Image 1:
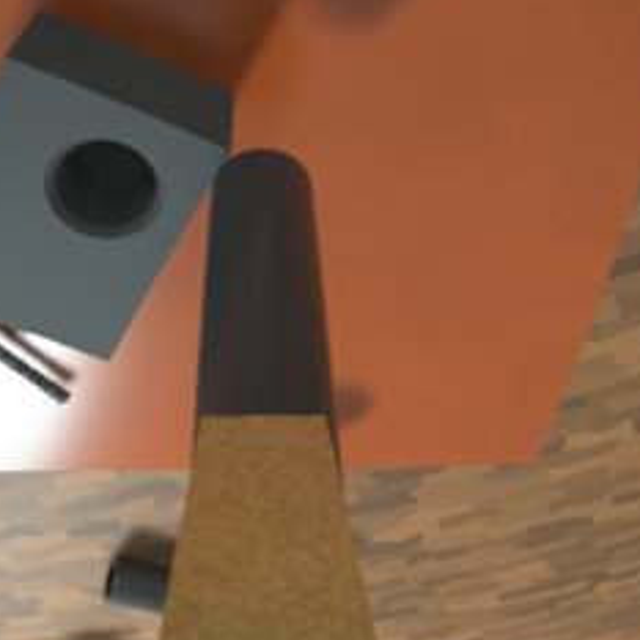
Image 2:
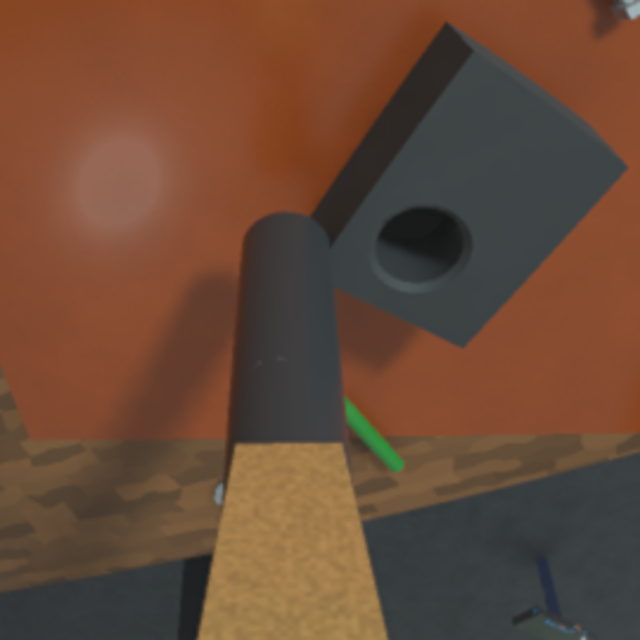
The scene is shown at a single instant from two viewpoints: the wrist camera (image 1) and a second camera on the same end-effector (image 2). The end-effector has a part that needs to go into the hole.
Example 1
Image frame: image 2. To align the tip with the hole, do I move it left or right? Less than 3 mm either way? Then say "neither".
right

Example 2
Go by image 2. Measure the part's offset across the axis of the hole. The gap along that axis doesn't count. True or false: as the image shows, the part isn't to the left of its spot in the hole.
False
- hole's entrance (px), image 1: (104, 189)
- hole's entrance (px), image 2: (421, 250)
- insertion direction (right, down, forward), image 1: [-0.03, -0.74, 0.68]
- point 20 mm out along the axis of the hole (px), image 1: (89, 240)
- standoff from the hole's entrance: 1.6 mm
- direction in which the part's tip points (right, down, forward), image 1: [-0.03, -0.74, 0.68]
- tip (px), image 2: (285, 249)
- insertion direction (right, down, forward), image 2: [-0.03, -0.74, 0.68]
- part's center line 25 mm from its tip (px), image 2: (285, 307)
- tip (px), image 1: (262, 192)
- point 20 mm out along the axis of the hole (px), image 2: (434, 294)
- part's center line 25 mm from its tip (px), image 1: (263, 258)
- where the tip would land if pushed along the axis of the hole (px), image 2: (285, 246)
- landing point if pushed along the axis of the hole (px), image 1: (262, 188)
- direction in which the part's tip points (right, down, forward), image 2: [-0.03, -0.74, 0.68]

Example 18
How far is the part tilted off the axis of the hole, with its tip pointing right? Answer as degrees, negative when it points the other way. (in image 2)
0

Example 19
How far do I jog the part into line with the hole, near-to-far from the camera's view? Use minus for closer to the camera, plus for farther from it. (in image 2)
+7.7 mm

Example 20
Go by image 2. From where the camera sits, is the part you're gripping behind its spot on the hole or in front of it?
In front
